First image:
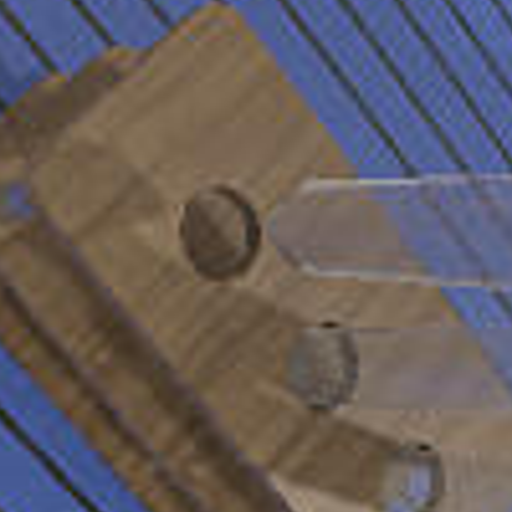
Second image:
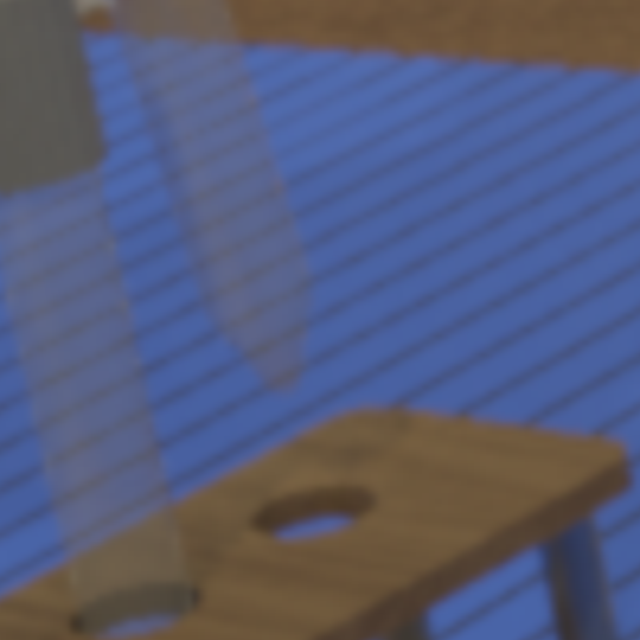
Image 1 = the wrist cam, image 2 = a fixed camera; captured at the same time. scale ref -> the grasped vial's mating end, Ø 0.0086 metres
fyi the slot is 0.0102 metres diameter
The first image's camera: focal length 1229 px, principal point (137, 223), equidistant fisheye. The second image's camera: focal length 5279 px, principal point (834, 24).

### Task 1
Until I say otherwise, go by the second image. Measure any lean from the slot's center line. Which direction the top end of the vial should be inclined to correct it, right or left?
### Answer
It should be inclined to the right.

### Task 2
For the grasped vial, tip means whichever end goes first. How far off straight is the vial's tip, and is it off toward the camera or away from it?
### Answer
4°, toward the camera
